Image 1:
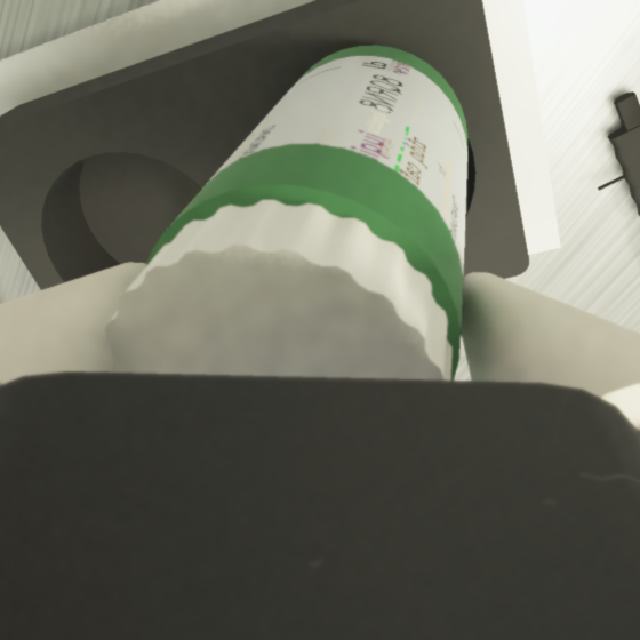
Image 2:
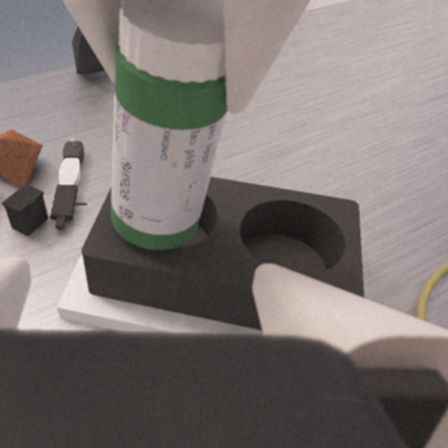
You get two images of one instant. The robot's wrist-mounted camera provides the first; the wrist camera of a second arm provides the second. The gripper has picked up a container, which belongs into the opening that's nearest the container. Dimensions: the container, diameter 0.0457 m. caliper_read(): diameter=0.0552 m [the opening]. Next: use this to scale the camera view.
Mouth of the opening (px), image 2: x=167, y=212
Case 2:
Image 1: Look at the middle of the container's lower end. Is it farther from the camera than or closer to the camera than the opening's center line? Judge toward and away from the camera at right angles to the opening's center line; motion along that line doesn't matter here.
Closer
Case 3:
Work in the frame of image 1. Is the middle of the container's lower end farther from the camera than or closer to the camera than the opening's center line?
Closer
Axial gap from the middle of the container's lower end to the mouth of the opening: 4 mm
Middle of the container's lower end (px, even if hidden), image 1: x=372, y=143
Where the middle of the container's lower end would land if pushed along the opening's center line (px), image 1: x=372, y=138
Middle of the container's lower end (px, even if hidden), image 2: x=154, y=219
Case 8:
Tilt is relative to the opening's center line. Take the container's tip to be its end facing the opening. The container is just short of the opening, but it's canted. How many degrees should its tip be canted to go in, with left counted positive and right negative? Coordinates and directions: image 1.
+6°
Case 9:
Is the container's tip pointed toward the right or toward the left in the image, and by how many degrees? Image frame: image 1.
Toward the right, 6°
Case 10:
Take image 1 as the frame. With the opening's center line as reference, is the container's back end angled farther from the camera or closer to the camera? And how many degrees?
Farther, 1 degree
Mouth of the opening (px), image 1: x=367, y=183
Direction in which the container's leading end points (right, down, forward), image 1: [0.18, -0.55, 0.81]
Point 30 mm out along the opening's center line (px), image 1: x=362, y=234
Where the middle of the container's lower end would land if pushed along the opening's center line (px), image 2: x=154, y=224
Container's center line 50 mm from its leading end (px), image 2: x=166, y=137
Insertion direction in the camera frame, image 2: [-0.02, 0.60, 0.80]
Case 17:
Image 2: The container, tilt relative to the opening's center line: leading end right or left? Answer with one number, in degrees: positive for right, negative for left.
-5
